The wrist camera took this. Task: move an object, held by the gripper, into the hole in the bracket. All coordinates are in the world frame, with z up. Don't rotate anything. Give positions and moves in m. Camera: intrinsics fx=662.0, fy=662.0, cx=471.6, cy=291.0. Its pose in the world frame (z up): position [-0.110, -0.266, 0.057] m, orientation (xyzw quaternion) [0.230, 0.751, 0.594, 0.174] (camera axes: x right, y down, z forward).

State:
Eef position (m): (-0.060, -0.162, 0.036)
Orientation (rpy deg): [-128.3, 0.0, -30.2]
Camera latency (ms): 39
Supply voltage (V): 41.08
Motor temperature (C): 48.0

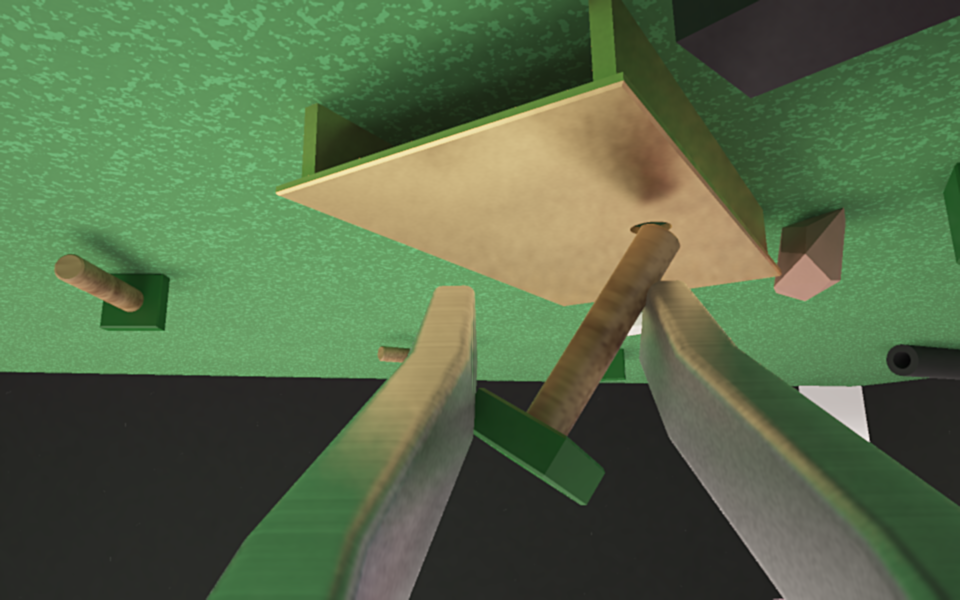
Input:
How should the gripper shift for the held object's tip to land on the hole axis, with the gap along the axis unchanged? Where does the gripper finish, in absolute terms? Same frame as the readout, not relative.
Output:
(-0.056, -0.154, 0.036)
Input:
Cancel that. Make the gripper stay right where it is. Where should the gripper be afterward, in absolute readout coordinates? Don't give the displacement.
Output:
(-0.060, -0.162, 0.036)
